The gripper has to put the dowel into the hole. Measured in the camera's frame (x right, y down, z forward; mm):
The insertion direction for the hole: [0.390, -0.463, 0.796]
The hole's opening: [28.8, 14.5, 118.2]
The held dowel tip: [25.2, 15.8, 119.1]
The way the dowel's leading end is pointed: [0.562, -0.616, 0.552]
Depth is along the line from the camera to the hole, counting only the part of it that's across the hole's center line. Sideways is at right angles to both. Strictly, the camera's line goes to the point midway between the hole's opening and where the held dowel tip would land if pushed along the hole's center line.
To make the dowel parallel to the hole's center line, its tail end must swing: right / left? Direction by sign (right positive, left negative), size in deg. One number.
9.5
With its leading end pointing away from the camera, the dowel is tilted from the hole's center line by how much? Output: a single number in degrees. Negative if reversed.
-16.8
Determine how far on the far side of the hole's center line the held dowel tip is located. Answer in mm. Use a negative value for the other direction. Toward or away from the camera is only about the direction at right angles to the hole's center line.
2
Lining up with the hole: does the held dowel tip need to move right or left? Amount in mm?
right, 3 mm
